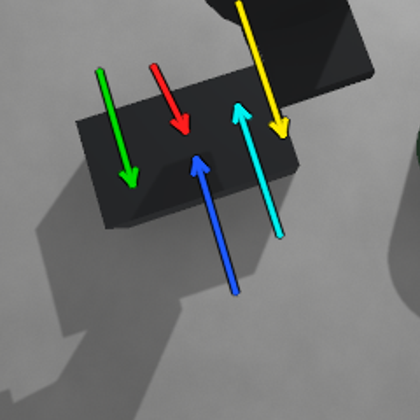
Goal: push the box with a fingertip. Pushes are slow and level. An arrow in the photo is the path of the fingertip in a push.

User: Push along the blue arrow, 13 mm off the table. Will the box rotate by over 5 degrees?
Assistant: No.
